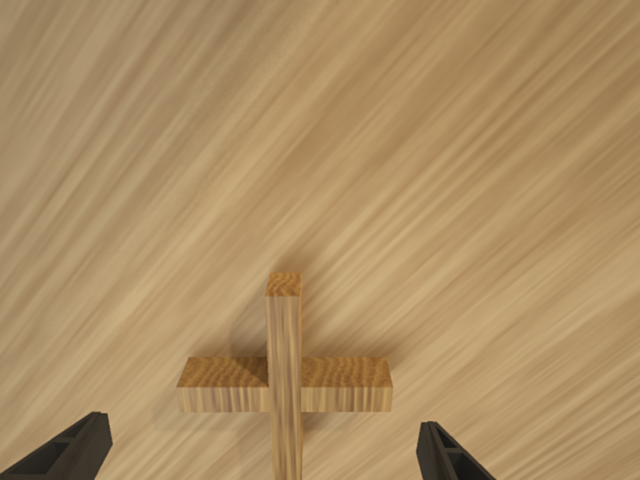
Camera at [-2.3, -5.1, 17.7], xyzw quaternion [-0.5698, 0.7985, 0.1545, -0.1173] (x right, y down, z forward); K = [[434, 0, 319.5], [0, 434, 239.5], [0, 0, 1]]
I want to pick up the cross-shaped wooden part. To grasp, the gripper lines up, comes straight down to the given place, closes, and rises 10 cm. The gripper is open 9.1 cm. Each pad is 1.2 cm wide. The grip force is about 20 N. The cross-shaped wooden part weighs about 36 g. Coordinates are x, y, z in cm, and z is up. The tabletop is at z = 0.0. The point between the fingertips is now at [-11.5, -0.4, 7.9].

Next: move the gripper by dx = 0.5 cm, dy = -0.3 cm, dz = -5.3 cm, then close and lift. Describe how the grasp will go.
The fingers miss it, and close on air.

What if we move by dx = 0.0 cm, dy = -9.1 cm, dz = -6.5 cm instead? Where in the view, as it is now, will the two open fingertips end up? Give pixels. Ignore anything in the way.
[377, 247] and [596, 256]

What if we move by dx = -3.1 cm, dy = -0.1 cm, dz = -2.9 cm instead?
[188, 426] and [424, 433]

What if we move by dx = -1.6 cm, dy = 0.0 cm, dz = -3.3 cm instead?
[170, 389] and [408, 396]

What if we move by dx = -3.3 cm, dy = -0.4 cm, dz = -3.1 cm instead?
[197, 422] and [429, 428]

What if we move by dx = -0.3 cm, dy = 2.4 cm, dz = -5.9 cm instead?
[123, 341] and [335, 348]

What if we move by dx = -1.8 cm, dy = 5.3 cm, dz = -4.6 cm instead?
[67, 405] and [284, 411]
